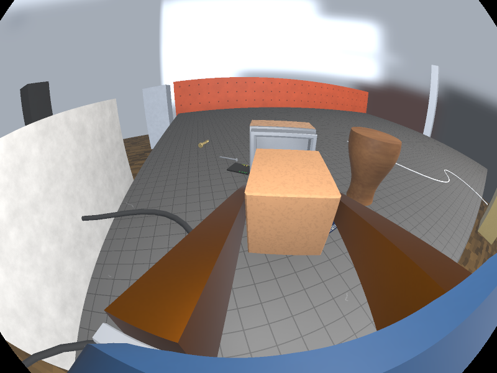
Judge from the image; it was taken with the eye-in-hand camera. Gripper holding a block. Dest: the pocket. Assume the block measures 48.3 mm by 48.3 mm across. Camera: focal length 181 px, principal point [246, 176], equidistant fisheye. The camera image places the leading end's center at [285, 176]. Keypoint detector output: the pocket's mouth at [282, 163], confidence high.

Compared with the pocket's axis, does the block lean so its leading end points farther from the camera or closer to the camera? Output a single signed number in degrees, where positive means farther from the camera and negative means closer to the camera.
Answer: -1

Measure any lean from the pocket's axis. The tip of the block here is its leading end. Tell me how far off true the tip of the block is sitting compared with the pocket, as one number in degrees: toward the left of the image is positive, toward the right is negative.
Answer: -3°

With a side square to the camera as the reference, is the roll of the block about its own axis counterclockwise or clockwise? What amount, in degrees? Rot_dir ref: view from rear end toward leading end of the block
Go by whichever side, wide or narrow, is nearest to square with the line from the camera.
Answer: 8° clockwise

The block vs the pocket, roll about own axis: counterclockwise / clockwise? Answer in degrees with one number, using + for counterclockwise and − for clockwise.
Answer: 2

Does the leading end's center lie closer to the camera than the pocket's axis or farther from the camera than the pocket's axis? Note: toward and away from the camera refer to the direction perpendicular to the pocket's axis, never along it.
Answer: closer
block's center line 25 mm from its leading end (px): [287, 193]
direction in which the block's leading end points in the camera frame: [0.15, -0.50, 0.86]
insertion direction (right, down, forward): [0.10, -0.47, 0.87]
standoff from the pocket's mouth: 0.0350 m
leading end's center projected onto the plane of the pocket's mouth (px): [282, 159]
